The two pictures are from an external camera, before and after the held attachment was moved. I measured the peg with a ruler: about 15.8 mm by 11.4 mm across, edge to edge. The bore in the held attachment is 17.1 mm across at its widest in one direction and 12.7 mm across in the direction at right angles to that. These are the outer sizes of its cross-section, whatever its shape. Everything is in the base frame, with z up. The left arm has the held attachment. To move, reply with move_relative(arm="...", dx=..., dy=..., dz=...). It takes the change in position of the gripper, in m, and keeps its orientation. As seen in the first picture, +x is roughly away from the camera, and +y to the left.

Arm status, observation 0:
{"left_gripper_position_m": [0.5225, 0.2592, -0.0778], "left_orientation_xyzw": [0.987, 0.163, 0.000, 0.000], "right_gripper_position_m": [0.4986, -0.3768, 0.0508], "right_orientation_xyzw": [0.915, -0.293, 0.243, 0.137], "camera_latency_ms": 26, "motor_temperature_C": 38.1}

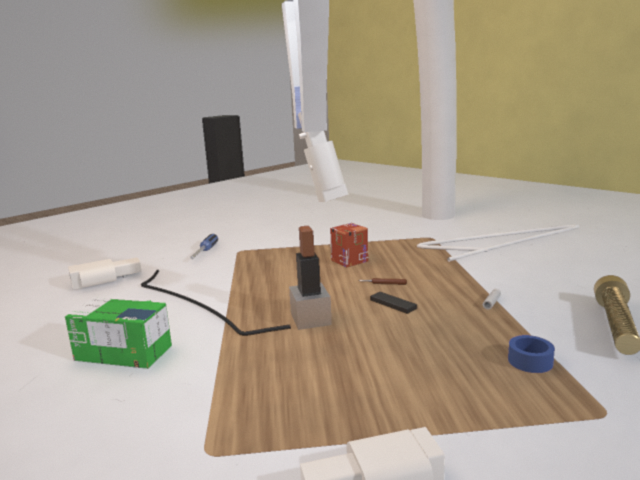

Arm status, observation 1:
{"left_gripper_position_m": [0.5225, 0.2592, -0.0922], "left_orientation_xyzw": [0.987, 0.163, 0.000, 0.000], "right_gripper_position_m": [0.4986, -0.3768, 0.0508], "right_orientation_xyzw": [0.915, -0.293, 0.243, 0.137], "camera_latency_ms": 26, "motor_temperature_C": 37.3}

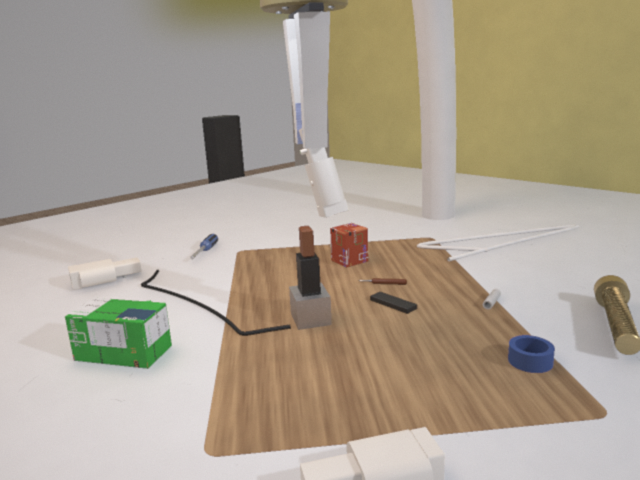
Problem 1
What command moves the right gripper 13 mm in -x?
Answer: move_relative(arm="right", dx=-0.0130, dy=0.0000, dz=0.0000)
